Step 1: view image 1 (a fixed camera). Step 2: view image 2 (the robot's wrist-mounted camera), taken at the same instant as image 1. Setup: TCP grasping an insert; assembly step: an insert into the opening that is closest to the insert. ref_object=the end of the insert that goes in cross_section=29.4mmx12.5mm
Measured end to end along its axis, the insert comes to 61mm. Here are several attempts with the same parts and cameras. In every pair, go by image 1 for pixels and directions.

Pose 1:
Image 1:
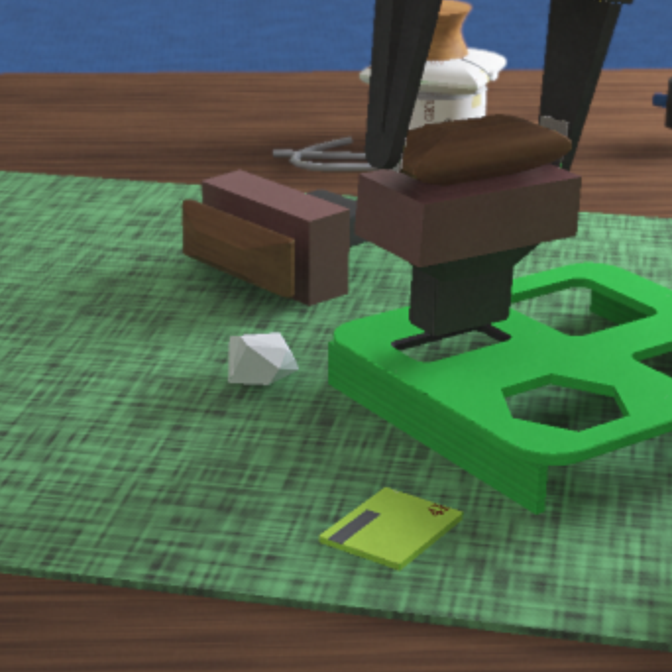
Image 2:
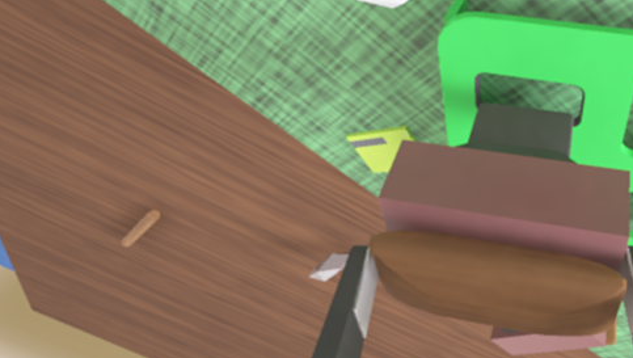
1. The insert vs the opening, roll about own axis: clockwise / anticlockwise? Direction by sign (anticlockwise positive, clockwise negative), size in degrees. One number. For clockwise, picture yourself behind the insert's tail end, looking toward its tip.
0.0
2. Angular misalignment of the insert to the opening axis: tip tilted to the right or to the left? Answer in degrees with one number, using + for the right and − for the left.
-2.1
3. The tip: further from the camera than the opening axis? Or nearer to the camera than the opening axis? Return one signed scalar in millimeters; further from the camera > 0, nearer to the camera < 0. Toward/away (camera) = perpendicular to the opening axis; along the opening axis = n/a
-1.6
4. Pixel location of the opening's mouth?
(451, 340)

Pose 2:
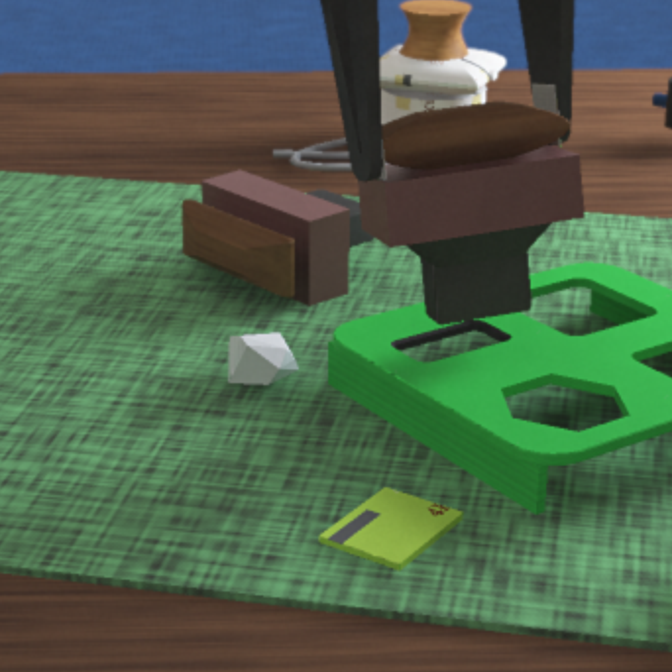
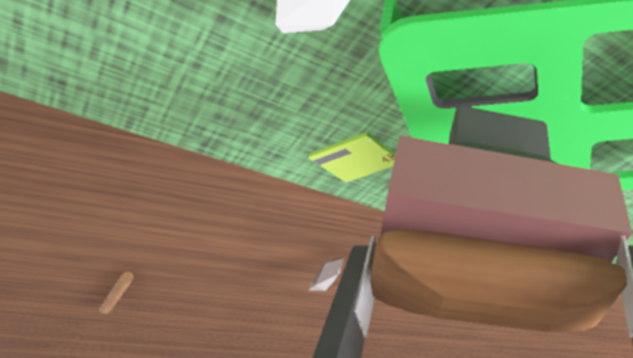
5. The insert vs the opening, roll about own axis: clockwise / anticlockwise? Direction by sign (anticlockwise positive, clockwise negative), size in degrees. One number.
-20.2
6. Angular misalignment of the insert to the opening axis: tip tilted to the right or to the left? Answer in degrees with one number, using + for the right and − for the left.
7.3
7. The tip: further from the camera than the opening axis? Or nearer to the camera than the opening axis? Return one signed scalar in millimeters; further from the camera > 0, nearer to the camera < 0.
-3.6
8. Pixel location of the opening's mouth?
(451, 340)

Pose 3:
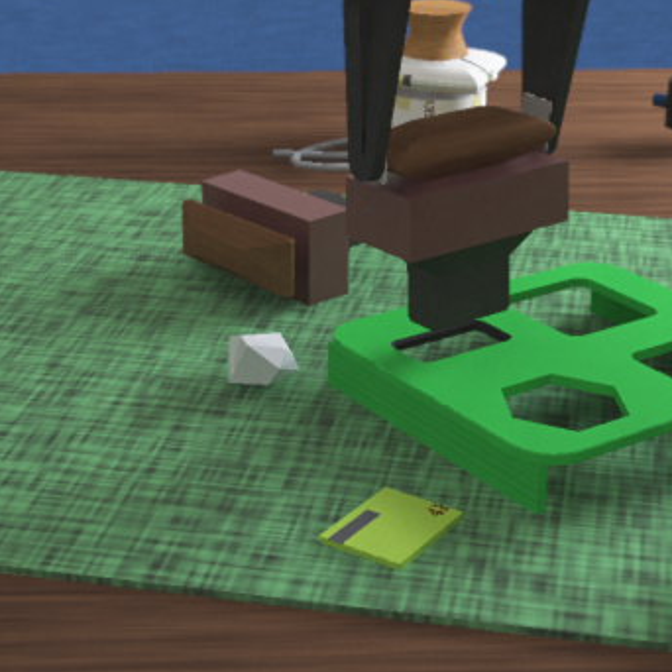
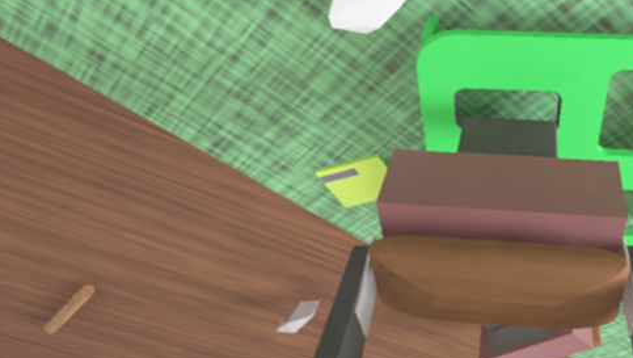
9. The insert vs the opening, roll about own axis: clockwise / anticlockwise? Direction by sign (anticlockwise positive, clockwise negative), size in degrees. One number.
0.2
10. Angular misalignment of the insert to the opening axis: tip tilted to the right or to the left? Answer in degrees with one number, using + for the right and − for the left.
2.9
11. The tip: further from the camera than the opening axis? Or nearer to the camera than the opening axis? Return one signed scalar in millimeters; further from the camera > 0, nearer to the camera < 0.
-0.7
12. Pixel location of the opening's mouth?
(451, 340)

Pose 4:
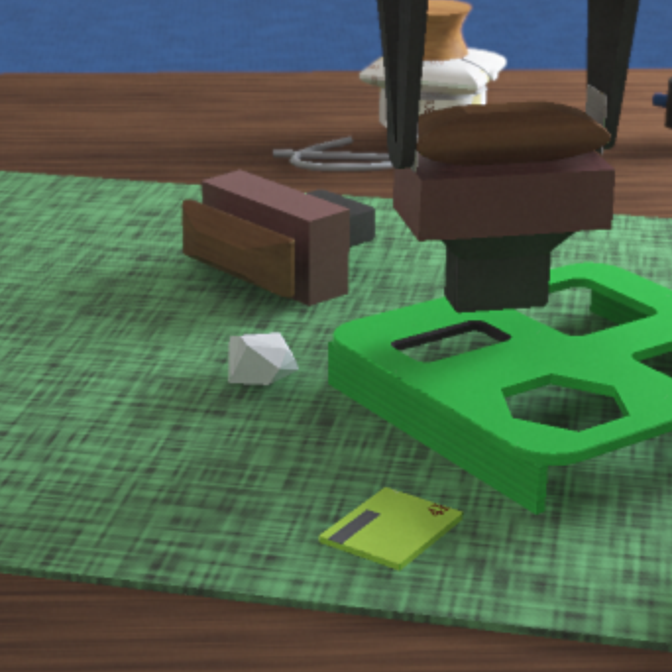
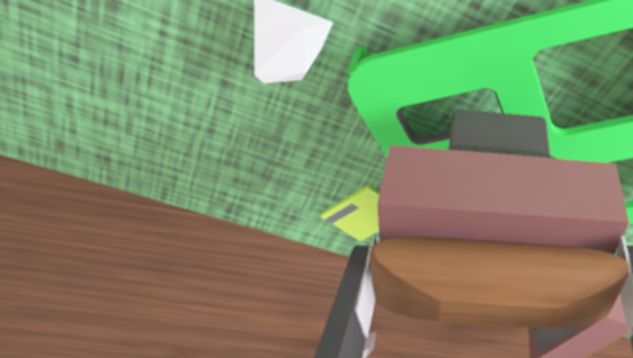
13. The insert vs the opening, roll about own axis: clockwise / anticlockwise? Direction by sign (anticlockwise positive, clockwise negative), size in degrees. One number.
-22.5
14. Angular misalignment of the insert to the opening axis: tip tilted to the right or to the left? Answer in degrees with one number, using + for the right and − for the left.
0.0
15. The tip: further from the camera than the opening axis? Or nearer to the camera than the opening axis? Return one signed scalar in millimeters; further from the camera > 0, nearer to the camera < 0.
10.0
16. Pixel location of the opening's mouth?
(451, 340)

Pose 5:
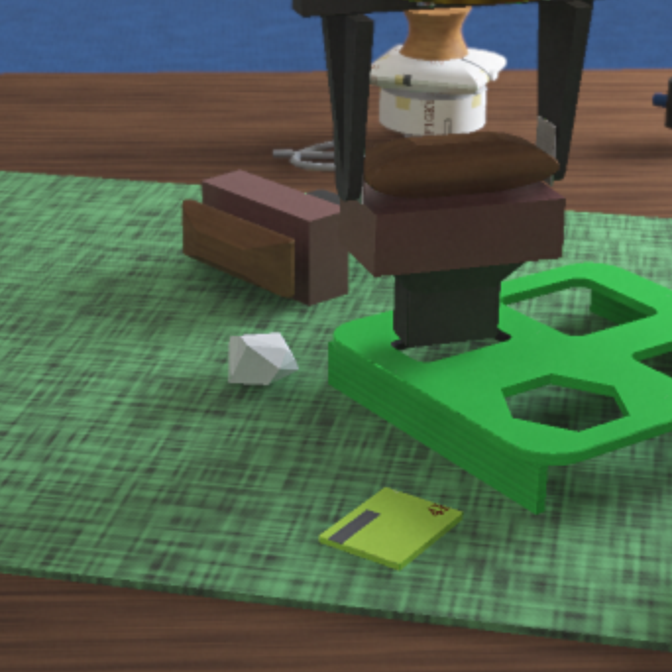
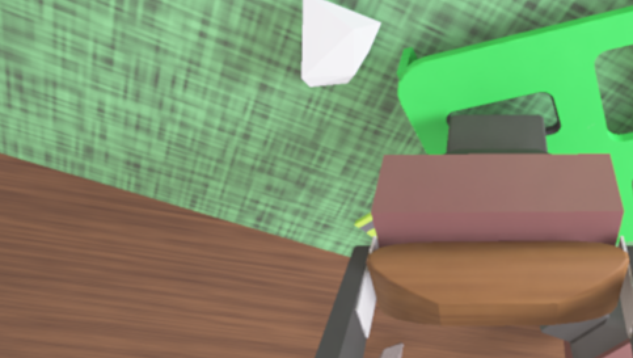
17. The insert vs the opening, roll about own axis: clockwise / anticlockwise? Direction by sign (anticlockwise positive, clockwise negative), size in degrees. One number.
-16.1
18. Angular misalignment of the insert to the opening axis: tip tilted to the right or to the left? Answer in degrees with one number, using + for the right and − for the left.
-0.4
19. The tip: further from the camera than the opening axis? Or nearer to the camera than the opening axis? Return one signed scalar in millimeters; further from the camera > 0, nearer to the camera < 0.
-1.4
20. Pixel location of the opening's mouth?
(451, 340)

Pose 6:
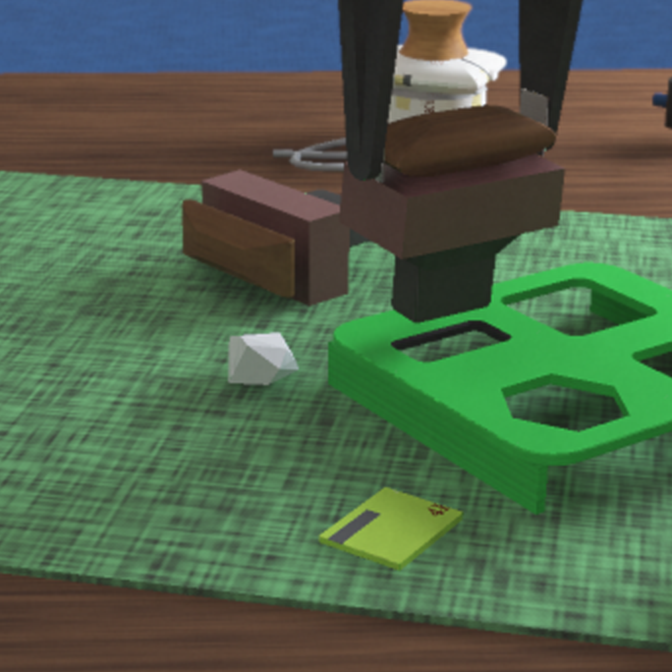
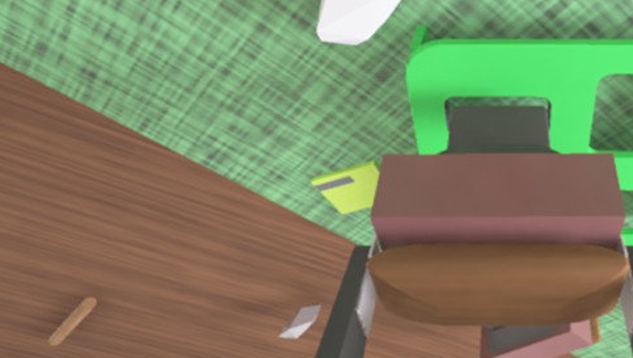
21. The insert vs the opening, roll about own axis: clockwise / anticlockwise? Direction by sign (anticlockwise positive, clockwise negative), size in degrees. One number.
-0.1
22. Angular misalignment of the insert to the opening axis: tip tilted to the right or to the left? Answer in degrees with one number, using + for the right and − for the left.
-3.3
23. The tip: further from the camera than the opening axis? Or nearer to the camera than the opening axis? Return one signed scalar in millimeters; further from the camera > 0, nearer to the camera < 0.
5.8
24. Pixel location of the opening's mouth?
(451, 340)
